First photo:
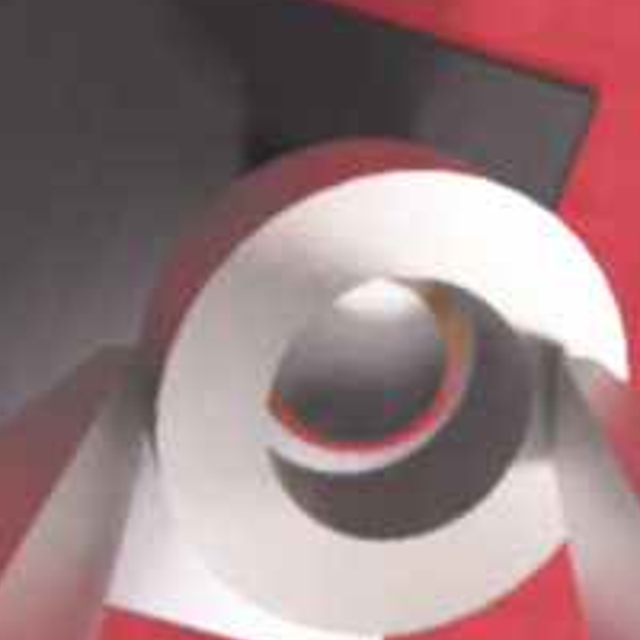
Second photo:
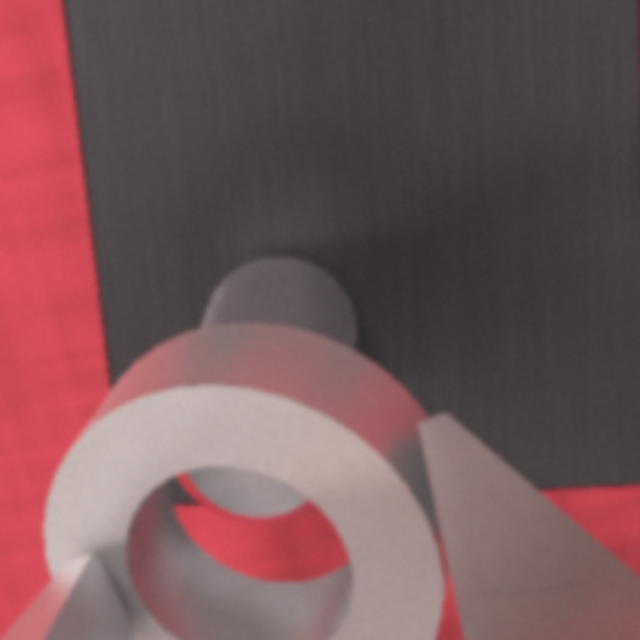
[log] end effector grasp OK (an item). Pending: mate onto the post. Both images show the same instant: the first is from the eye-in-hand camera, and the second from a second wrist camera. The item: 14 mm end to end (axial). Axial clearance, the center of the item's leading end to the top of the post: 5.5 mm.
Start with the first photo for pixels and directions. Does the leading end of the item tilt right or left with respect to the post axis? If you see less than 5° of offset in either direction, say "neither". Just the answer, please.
Left

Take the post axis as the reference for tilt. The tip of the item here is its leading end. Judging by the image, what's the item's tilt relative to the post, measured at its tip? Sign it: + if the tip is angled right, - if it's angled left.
-11°

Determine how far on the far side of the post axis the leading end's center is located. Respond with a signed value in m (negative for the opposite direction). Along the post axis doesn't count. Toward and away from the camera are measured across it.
-0.003

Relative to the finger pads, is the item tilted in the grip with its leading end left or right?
Left

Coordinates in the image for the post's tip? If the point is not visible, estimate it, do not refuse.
(361, 362)

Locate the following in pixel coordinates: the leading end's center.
(357, 353)

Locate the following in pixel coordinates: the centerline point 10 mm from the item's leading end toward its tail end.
(388, 393)

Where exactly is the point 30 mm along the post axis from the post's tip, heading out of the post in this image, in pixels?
(395, 513)

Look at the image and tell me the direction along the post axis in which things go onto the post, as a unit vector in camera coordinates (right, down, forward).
[-0.10, -0.23, 0.97]

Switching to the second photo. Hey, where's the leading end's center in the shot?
(270, 491)

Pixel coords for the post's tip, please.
(255, 447)

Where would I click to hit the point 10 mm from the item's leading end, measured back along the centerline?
(247, 545)

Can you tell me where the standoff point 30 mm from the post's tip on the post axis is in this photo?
(226, 589)

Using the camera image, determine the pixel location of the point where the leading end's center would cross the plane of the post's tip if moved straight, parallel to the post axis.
(274, 469)

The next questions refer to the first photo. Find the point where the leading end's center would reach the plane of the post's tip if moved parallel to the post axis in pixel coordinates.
(352, 332)

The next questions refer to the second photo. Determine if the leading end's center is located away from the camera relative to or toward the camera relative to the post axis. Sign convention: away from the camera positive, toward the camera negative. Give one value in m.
0.002

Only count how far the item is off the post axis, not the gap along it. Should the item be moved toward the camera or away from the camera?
toward the camera

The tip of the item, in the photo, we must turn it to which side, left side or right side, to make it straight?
left
